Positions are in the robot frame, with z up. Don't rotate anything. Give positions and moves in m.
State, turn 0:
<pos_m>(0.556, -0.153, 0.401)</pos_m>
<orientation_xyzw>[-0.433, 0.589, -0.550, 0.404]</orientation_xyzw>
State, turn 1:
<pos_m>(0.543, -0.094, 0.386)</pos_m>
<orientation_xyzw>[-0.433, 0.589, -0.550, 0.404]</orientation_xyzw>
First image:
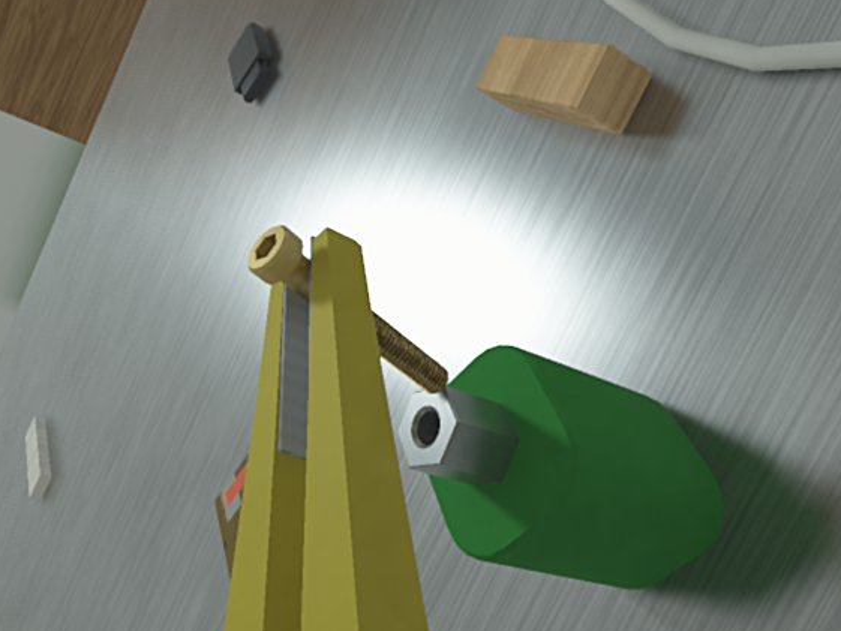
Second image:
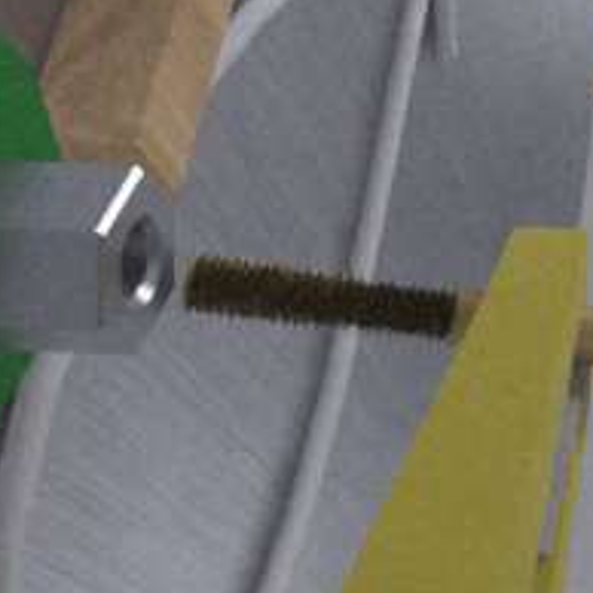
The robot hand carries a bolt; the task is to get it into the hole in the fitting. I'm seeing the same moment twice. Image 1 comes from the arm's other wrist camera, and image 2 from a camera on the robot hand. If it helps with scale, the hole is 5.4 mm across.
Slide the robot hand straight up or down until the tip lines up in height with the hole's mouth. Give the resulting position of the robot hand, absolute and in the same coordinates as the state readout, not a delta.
(0.543, -0.094, 0.385)

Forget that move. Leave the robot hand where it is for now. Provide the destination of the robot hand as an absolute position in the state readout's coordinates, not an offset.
(0.543, -0.094, 0.386)

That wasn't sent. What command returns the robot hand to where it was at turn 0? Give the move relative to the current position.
(0.013, -0.059, 0.015)
